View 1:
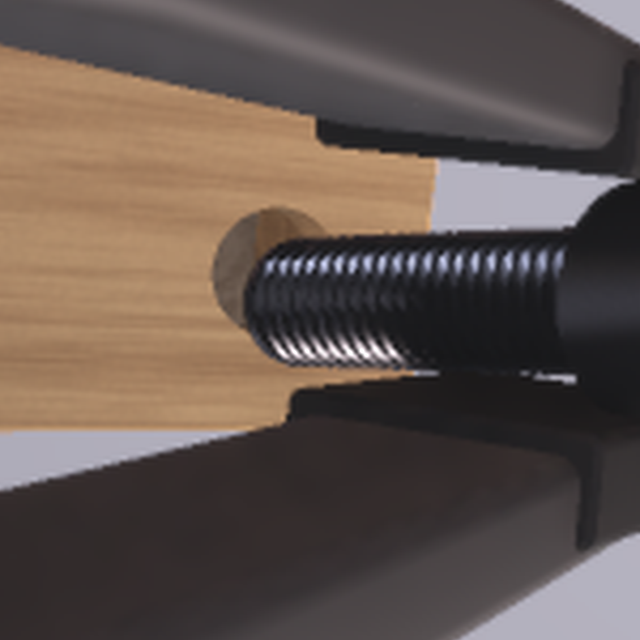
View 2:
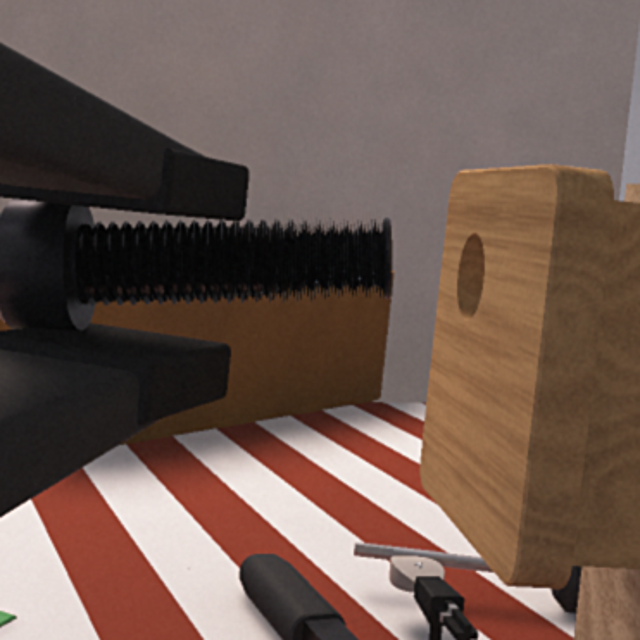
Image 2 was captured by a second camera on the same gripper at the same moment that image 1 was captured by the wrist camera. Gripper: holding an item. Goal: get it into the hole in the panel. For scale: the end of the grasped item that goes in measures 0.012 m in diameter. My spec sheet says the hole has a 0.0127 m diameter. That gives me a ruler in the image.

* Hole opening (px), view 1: (276, 271)
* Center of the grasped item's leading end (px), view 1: (296, 302)
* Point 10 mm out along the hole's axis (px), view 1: (322, 283)
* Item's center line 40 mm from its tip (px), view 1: (613, 301)
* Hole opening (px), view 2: (470, 276)
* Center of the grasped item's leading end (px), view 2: (390, 258)
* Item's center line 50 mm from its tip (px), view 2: (35, 264)
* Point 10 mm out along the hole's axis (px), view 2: (403, 269)
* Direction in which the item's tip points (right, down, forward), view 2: [1.00, -0.02, -0.03]
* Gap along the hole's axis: 12.9 mm
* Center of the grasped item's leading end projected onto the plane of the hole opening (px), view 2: (479, 267)
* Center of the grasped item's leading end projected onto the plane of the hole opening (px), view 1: (237, 286)
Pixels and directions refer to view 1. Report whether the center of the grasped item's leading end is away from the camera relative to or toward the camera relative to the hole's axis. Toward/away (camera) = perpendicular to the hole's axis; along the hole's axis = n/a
Toward
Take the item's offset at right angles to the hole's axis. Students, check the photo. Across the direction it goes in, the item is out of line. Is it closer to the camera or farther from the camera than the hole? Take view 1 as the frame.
Closer
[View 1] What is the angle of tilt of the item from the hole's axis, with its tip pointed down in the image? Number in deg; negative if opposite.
8.9
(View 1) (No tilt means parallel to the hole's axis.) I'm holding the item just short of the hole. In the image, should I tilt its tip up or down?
Up
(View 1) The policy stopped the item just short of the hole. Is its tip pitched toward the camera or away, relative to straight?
Its tip is pitched toward the camera.
